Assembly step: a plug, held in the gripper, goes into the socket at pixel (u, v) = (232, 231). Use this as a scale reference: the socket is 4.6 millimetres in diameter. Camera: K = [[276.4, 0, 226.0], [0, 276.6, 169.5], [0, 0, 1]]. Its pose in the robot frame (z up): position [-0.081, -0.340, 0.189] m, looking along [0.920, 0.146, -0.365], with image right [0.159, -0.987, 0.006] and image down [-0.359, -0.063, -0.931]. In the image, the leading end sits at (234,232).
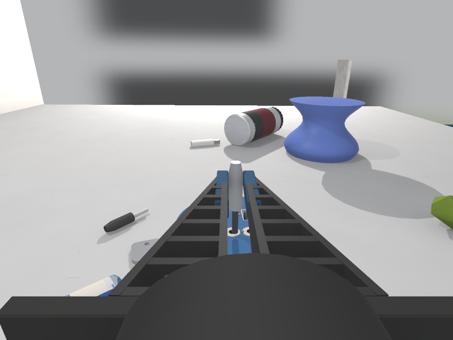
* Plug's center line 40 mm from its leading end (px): (235,174)
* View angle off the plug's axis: 55°
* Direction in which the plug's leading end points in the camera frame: [0.00, 0.93, 0.37]
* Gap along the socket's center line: 2.2 mm
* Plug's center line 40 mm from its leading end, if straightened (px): (236,174)
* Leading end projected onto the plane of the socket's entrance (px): (234,235)
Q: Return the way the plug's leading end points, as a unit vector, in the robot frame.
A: [0.01, 0.00, -1.00]
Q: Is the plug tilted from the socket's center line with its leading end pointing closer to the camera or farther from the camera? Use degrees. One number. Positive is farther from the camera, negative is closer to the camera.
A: 0
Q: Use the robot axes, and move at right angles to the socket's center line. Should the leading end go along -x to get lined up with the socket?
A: No
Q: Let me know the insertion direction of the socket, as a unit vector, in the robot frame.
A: [0.00, 0.00, -1.00]
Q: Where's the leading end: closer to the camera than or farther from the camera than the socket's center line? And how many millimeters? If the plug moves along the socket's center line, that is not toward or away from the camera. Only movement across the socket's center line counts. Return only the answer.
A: Closer, 4.1 mm
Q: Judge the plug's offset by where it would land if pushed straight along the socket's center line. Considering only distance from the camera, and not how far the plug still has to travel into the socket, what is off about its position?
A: It is too close to the camera
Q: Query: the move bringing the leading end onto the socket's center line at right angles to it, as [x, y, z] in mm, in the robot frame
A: [3.9, 2.2, 0.0]
